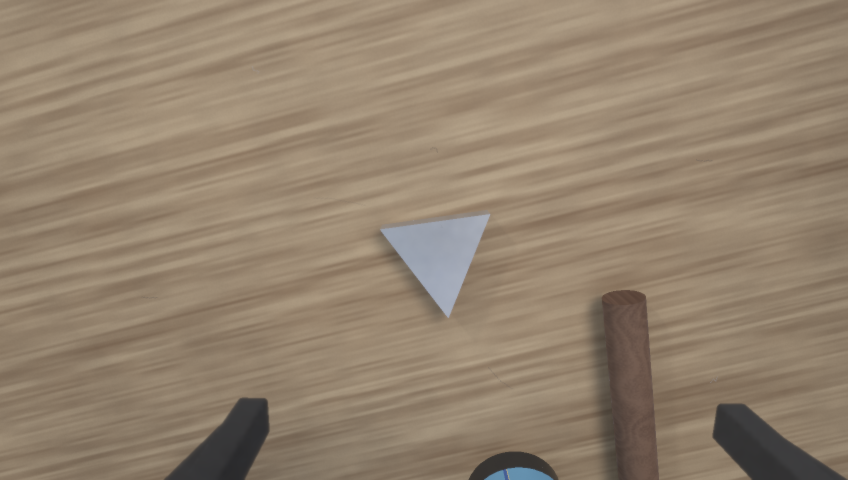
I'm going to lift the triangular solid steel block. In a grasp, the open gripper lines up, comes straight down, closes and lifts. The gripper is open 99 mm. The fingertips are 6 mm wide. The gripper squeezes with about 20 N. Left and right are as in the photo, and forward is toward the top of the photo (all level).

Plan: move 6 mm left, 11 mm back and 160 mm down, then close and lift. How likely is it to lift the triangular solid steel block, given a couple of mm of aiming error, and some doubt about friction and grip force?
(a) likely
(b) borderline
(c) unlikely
b

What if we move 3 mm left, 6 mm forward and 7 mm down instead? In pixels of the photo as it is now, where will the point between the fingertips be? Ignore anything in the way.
(477, 376)

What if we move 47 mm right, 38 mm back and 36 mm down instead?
(623, 462)
